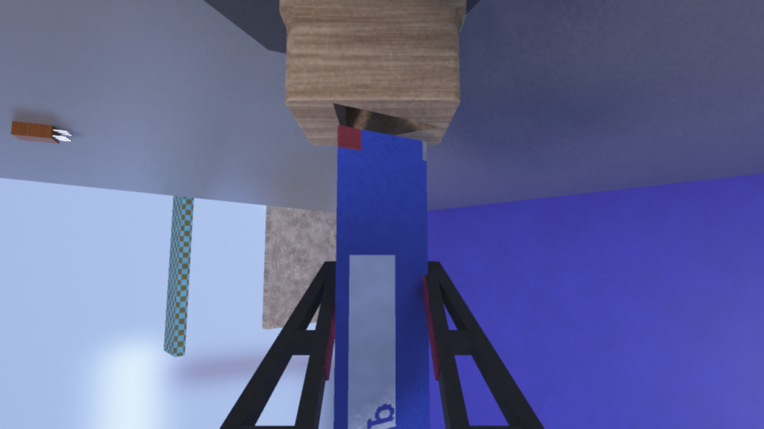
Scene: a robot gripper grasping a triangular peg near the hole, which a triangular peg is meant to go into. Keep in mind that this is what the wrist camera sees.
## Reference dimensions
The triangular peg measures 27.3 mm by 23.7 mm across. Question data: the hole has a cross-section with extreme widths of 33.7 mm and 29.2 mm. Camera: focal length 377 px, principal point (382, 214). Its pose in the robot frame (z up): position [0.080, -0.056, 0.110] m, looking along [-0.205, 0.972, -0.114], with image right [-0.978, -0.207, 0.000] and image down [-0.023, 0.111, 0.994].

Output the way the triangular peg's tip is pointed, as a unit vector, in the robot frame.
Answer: [0.00, 0.00, -1.00]
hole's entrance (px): (374, 126)
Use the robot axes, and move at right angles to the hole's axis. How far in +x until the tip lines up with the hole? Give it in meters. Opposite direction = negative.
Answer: -0.0009
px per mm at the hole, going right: 3.5
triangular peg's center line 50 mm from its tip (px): (370, 320)
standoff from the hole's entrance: 0.0046 m
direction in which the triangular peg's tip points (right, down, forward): [0.00, -0.99, 0.11]
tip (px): (371, 141)
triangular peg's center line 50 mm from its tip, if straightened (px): (370, 320)
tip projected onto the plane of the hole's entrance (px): (371, 126)
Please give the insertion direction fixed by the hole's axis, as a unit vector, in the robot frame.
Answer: [0.00, 0.00, -1.00]
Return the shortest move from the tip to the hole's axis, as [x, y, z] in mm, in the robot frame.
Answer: [-0.9, 0.4, 0.0]
